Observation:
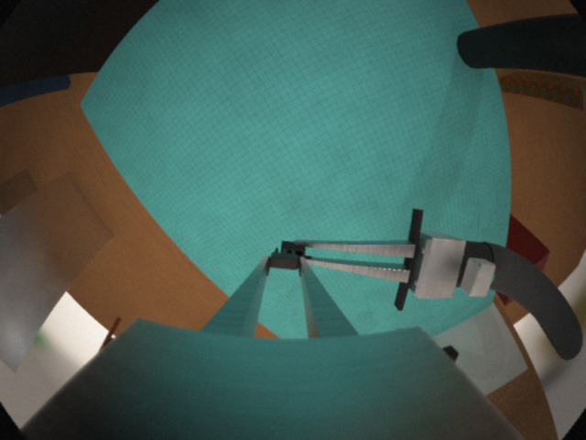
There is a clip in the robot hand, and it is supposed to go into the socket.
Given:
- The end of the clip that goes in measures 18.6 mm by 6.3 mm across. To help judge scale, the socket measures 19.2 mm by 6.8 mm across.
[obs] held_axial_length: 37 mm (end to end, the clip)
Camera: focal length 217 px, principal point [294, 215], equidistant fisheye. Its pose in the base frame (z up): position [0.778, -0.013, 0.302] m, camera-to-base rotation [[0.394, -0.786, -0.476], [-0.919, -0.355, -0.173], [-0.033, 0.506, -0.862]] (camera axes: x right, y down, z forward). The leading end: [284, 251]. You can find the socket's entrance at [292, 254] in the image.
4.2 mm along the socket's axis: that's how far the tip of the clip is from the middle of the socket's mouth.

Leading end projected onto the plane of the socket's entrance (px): [284, 250]
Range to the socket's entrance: 20.9 cm
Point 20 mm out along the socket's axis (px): [293, 260]
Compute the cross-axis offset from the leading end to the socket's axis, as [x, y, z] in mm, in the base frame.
[-0.1, -8.4, 1.0]
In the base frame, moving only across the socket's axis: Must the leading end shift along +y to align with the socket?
No
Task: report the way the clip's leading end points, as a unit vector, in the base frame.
[-0.41, -0.11, -0.91]
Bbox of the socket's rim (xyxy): [282, 249, 303, 258]
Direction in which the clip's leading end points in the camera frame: [-0.03, -0.10, 0.99]
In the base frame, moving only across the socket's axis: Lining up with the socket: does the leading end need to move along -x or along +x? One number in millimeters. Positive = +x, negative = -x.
-0.1
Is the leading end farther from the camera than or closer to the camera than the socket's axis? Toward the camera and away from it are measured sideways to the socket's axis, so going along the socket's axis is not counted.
Closer
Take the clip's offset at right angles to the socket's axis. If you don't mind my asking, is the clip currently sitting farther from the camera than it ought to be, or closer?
closer
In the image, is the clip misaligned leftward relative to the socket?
Yes
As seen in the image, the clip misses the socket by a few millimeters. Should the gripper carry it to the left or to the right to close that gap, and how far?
To the right, 7.6 mm
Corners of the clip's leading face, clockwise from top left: [276, 247], [294, 249], [293, 255], [275, 253]
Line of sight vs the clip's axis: 15°
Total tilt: 0°
